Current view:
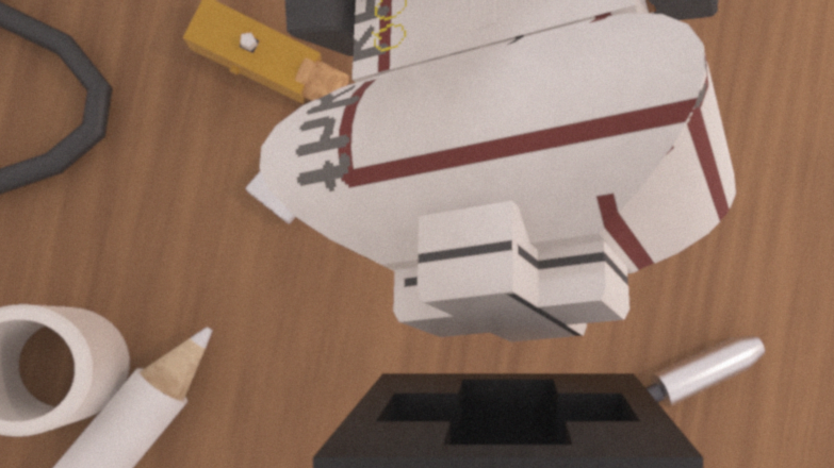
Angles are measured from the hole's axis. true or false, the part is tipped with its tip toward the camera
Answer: true

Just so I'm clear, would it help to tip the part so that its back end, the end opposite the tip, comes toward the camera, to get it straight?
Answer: Yes

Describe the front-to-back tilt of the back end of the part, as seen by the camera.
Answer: Leaning away from the camera

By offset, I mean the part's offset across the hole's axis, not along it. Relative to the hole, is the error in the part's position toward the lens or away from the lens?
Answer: Away from the lens

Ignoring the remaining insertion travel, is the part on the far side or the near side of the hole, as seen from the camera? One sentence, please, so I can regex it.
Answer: It is on the far side.

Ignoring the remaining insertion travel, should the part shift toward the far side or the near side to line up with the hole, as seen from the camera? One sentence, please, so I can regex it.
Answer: It should shift toward the near side.
